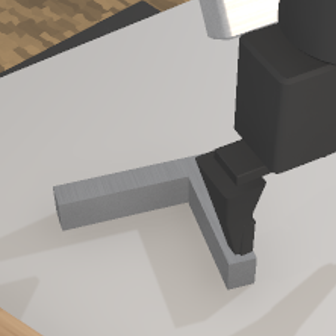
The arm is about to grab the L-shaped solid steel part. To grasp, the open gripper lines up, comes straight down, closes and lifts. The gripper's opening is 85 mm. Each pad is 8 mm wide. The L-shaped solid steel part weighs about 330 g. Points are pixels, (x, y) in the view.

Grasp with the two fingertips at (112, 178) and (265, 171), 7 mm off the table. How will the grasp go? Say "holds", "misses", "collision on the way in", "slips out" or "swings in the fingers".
slips out
